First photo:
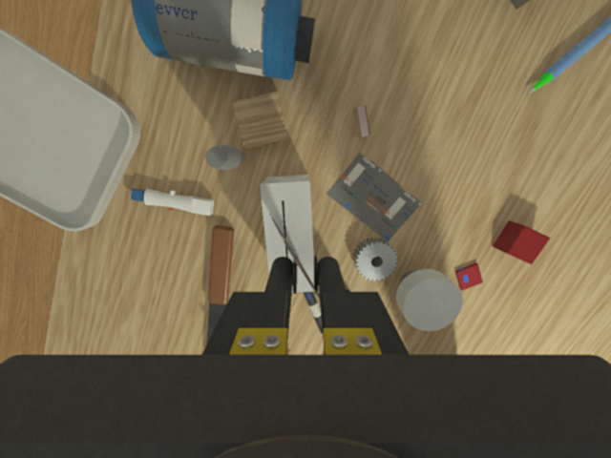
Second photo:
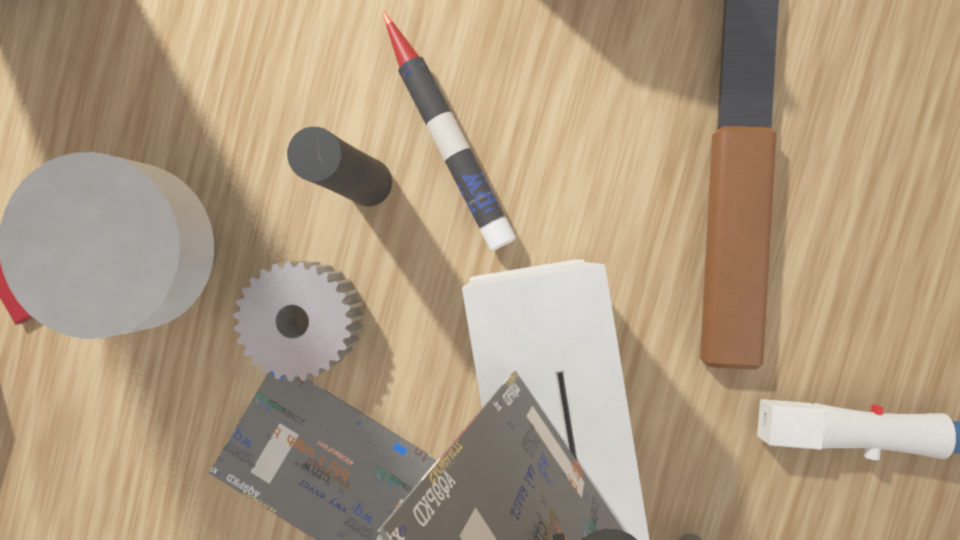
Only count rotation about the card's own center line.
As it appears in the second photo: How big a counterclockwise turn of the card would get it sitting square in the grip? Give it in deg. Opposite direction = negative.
-29.0
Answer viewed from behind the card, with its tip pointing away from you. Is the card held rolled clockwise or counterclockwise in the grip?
counterclockwise
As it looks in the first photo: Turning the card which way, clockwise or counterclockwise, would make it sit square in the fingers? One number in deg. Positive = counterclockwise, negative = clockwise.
-29.0
